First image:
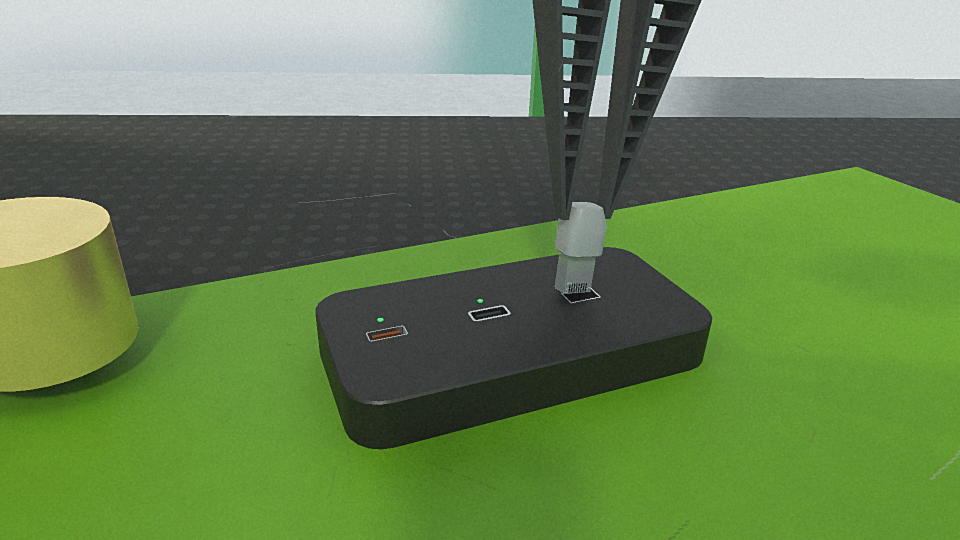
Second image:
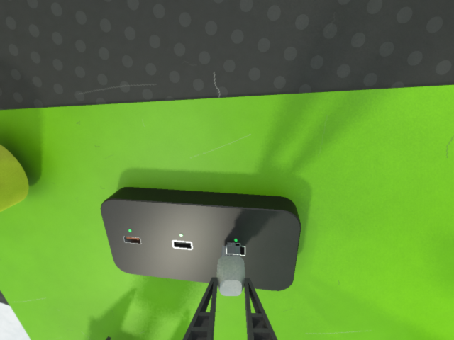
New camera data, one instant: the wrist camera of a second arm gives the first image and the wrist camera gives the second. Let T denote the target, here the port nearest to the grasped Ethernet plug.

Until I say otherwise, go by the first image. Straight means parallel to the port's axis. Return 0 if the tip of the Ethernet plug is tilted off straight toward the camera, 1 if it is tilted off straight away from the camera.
0
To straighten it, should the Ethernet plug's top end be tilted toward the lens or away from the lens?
Toward the lens, 9 degrees.
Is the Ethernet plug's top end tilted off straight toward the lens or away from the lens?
Away from the lens, 9 degrees.
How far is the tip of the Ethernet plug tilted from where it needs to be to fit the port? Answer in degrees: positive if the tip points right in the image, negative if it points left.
-2°
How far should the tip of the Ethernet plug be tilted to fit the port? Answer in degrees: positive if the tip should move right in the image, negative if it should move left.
+2°
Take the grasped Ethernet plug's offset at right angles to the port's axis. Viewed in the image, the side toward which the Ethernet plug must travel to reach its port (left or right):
Right
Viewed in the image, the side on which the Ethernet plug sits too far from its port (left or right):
Left
